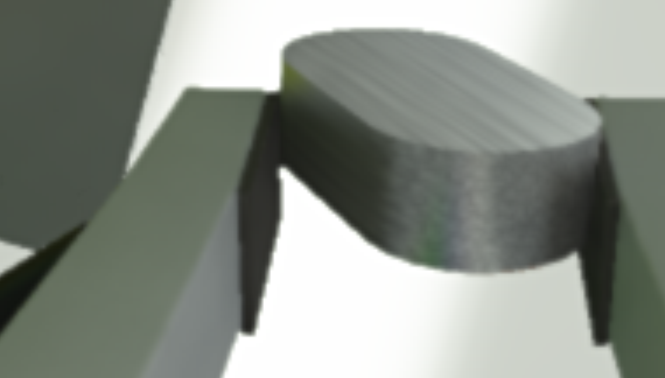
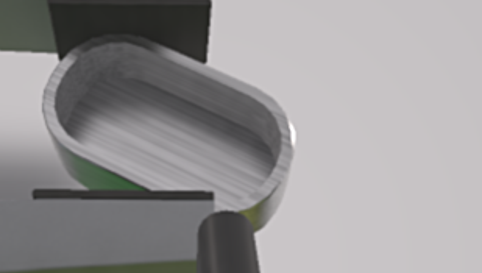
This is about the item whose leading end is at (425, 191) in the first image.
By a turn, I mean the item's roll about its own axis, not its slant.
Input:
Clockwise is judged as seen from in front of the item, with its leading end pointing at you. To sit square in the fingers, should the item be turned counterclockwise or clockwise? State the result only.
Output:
Counterclockwise

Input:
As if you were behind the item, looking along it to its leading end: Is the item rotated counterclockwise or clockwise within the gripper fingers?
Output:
Counterclockwise

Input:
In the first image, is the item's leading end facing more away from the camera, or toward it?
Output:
Away
